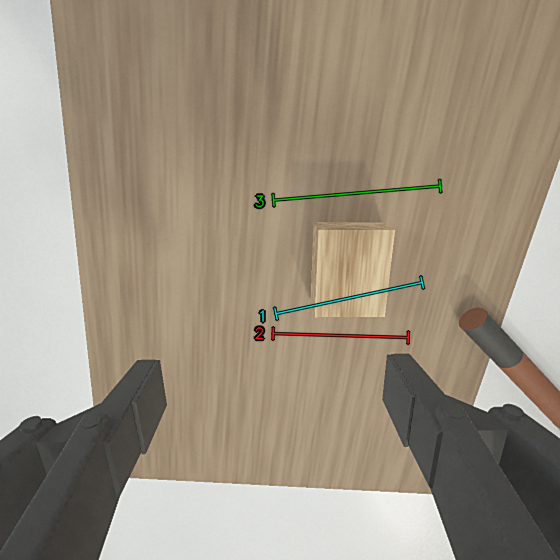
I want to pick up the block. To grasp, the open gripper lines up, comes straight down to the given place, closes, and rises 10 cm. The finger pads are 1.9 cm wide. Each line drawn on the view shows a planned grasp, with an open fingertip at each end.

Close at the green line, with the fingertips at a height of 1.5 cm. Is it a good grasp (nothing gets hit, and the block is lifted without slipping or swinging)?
No.
